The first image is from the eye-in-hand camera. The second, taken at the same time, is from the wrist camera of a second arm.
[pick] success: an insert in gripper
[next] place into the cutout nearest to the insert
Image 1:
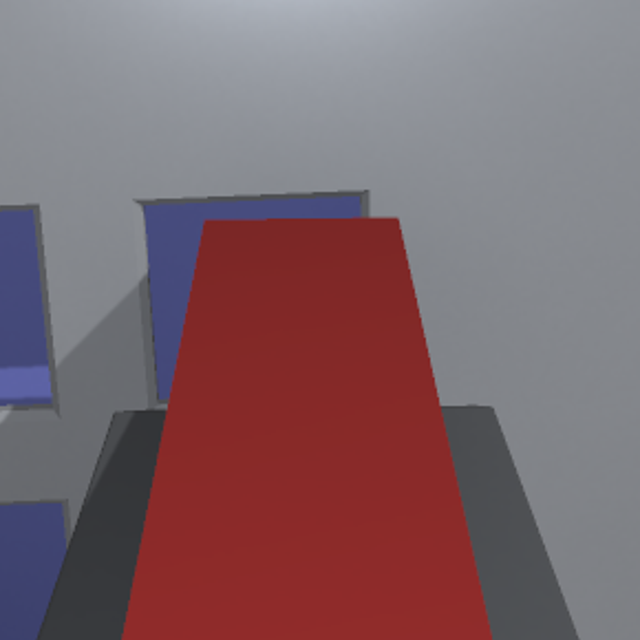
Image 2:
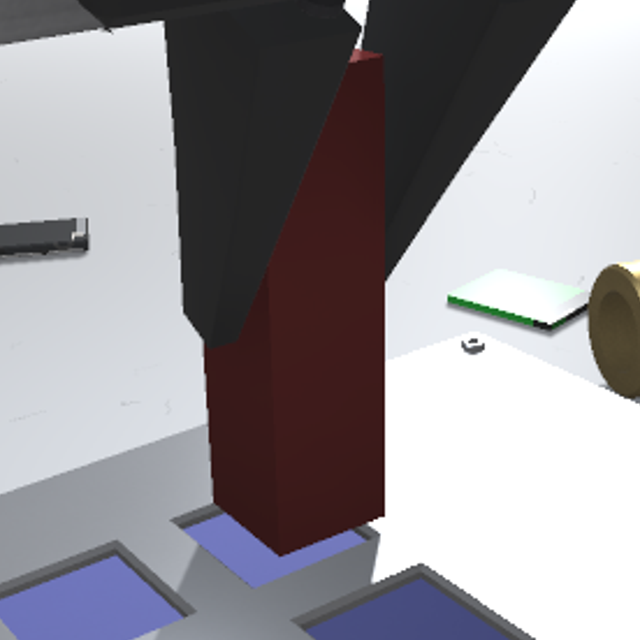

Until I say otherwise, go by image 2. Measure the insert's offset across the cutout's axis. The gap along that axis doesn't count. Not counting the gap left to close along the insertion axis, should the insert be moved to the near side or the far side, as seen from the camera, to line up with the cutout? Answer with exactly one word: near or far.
near
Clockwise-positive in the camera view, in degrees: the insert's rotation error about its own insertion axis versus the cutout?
2°
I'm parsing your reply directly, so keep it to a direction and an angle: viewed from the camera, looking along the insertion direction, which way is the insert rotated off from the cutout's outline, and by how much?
clockwise 2°
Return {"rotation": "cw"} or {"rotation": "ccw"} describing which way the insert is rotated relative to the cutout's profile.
{"rotation": "cw"}
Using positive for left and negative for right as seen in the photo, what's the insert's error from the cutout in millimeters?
-3.7 mm
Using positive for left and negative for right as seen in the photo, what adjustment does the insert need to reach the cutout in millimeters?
+3.7 mm
